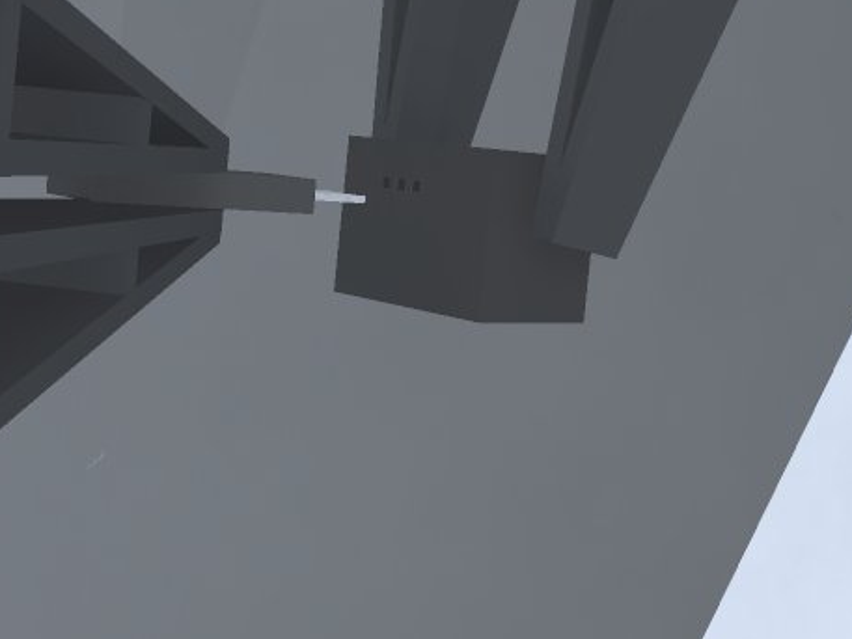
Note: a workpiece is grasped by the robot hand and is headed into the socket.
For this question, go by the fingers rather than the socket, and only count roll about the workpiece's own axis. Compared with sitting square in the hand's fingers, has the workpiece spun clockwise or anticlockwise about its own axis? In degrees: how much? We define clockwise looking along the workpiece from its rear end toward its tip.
0 deg
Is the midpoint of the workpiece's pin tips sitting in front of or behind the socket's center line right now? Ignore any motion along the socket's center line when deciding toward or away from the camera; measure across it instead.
In front
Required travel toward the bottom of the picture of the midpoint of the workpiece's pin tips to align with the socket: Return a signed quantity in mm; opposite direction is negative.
-1.8
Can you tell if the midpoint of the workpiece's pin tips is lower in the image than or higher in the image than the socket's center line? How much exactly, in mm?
1.8 mm lower
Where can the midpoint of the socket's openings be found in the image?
(400, 184)
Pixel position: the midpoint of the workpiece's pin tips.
(347, 197)
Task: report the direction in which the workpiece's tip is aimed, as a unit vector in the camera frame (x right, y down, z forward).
[0.73, 0.05, 0.68]
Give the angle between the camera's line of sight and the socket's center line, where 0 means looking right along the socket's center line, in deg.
50
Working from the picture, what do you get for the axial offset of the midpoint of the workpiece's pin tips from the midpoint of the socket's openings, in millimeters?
8.4
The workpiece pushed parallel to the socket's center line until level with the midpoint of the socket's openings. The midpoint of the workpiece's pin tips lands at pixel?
(407, 201)
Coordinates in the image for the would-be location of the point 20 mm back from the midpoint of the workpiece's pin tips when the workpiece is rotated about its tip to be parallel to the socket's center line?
(187, 186)
